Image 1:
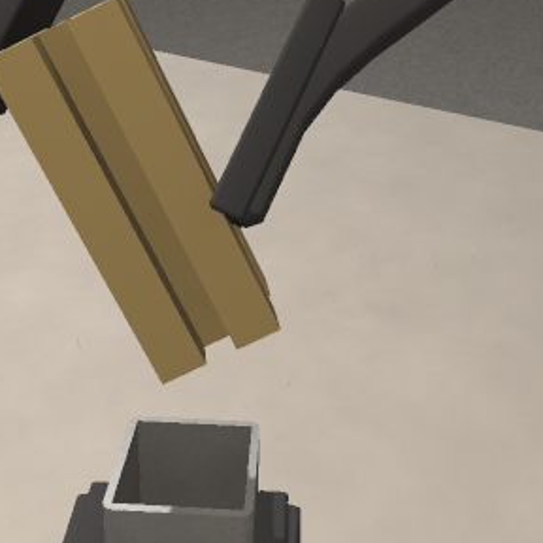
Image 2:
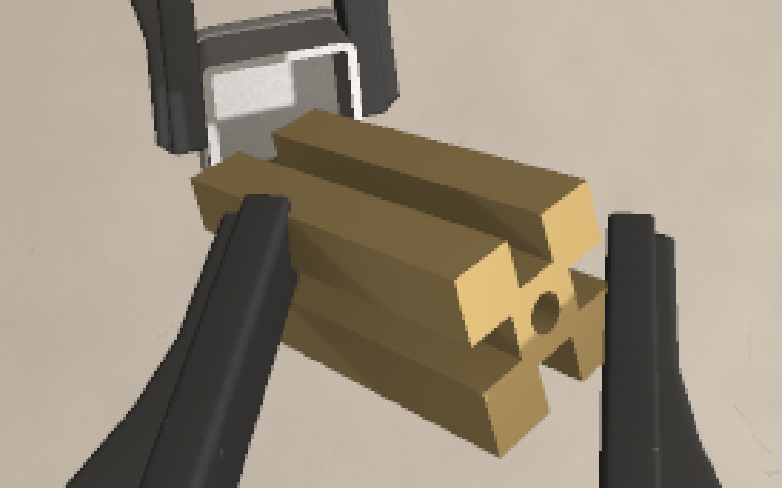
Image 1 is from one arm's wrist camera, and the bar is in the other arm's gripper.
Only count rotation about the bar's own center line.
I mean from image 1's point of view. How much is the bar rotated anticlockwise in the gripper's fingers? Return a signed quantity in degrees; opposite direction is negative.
22
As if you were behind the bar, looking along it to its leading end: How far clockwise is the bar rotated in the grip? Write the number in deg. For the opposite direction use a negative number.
-22
